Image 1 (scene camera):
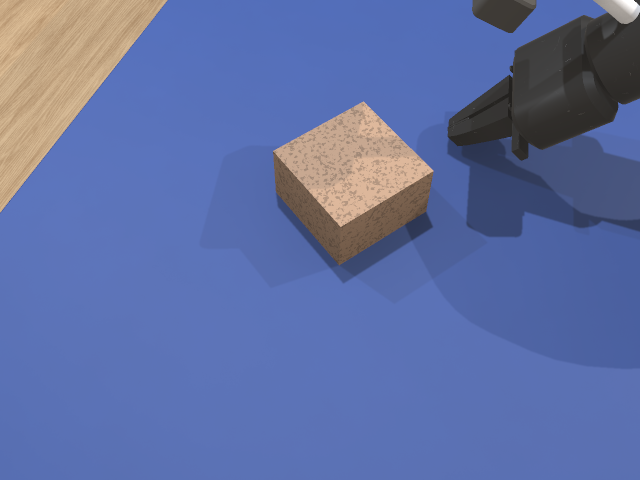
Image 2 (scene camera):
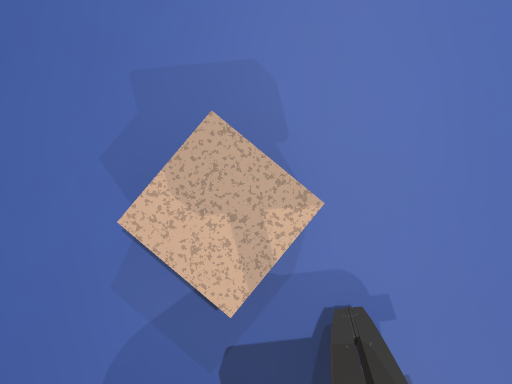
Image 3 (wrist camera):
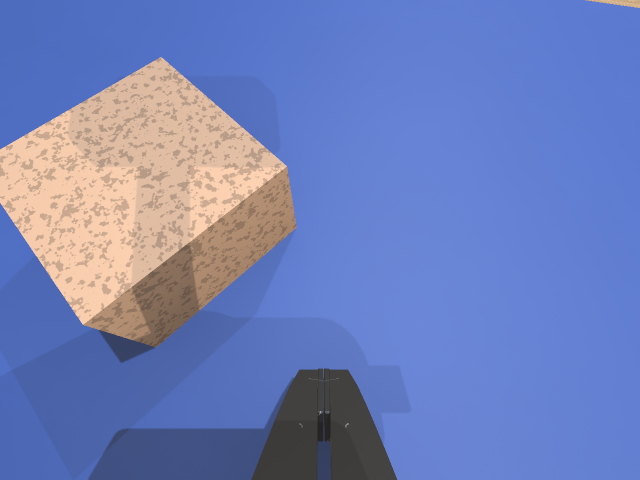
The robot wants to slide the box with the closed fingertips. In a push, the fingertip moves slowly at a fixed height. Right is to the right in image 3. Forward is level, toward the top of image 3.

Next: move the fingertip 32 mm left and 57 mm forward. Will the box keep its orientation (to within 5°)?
No.

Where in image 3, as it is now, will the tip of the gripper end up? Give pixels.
[245, 231]

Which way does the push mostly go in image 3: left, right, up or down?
up

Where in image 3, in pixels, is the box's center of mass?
[158, 200]

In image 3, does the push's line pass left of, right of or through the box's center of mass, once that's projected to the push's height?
Right of it

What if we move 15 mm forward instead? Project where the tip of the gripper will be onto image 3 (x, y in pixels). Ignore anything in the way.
[323, 336]
